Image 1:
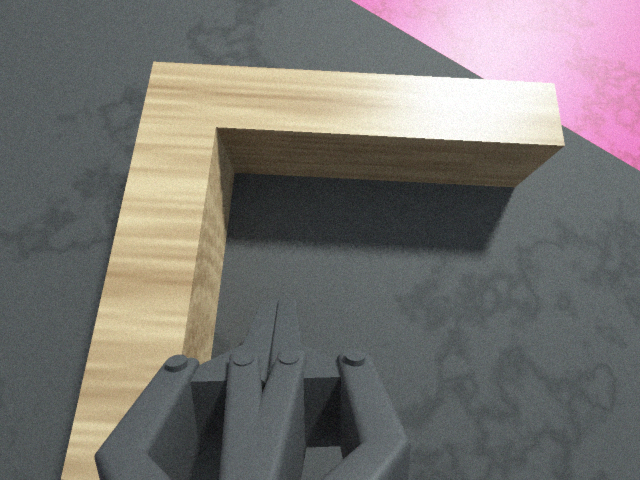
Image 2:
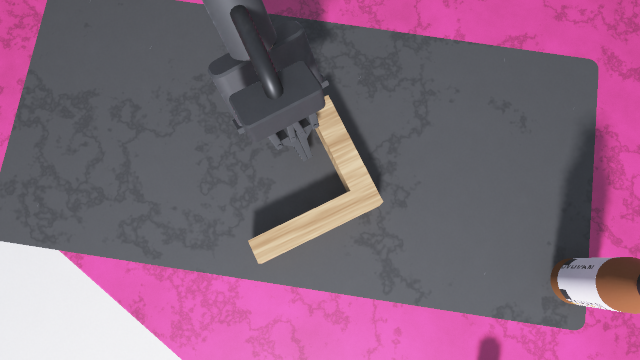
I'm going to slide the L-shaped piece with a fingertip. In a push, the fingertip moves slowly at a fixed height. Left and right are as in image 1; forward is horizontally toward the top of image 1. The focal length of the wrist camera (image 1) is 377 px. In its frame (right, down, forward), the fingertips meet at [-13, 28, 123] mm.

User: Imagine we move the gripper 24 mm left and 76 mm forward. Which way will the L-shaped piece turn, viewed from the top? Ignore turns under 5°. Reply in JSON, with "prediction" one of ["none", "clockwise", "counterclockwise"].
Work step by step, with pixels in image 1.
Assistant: The push goes from [279, 326] to [222, 124].
In image 1, it goes mostly up.
The center of mass is at [279, 190]. Projected to the push's height, it's at [281, 200].
The push's line passes left of the center of mass.
Pushing up, left of the center of mass, turns it clockwise.
Answer: {"prediction": "clockwise"}

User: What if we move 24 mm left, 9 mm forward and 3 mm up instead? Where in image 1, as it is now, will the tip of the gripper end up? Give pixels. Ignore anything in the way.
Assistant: [204, 296]

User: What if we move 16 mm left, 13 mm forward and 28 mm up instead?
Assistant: [211, 268]
